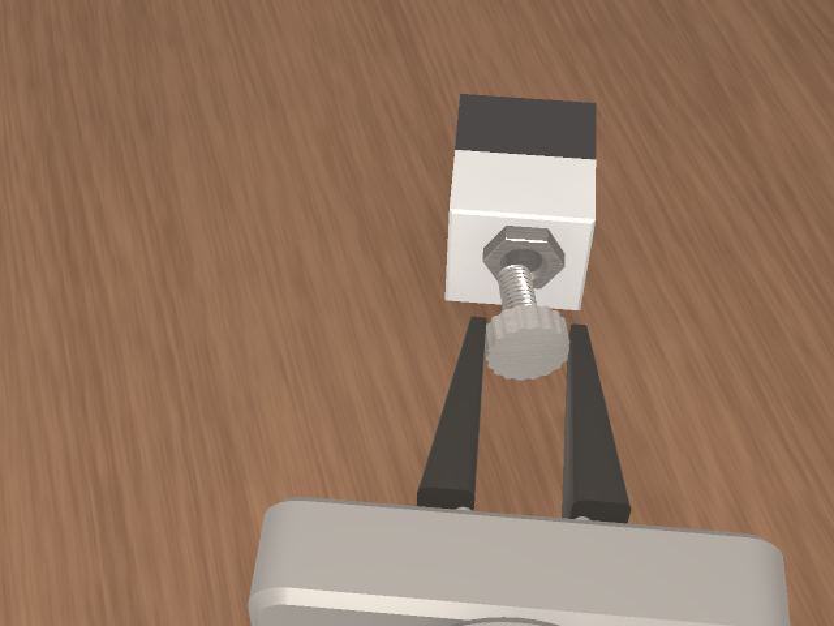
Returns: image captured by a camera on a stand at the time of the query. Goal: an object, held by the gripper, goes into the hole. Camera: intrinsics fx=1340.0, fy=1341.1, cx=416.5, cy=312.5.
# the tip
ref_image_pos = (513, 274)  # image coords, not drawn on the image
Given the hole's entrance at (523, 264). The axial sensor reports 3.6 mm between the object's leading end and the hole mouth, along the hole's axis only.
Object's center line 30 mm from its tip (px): (526, 341)
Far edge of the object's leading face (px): (513, 285)
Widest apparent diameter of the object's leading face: 33 px
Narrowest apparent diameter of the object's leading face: 21 px
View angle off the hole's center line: 48°
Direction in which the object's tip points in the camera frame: [-0.09, -0.77, 0.63]
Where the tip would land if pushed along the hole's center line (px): (514, 267)
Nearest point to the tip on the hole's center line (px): (523, 272)

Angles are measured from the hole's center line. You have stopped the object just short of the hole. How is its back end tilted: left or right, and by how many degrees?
Right, 10°

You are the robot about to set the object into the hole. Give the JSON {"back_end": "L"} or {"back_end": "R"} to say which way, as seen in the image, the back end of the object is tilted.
{"back_end": "R"}

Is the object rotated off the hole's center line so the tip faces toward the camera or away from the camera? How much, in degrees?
0°

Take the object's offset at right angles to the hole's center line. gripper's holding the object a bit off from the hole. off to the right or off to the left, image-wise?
to the left

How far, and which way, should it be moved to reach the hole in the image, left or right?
3.3 mm right
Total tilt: 10°
